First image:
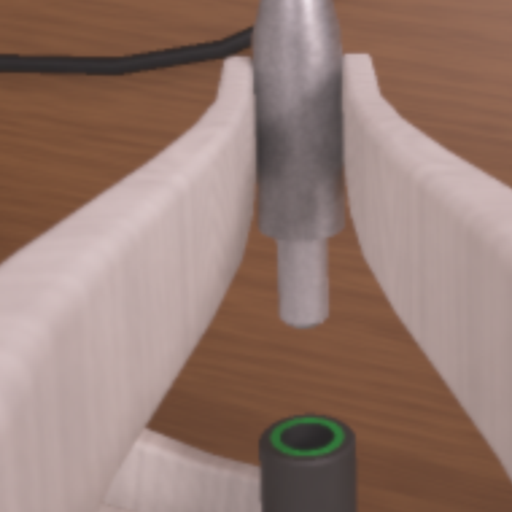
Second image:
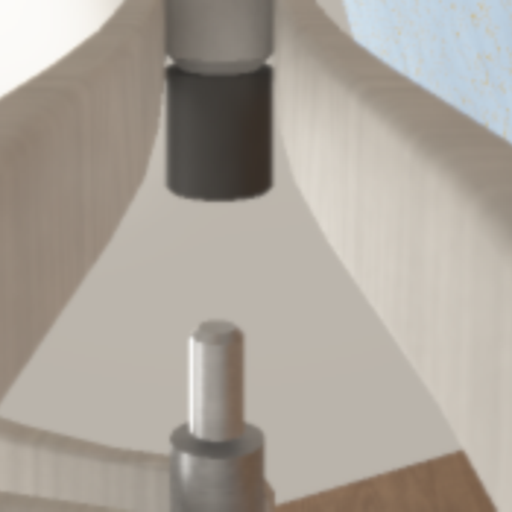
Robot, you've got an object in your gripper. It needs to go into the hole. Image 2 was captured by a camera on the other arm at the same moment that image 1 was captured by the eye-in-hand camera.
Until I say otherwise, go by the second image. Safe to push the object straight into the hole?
Yes. It's lined up and straight, so guide it straight in.
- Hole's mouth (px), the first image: [307, 436]
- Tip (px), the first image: [304, 320]
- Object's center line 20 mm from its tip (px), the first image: [299, 145]
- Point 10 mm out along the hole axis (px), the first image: [305, 352]
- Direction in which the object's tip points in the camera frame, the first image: [0.02, 0.99, 0.15]
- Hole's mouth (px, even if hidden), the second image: [219, 188]
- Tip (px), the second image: [217, 326]
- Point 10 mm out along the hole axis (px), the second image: [219, 289]
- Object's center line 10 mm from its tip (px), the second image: [217, 427]
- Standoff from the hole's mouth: 14 mm
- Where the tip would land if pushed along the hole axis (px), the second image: [217, 188]
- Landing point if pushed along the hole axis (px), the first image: [307, 437]
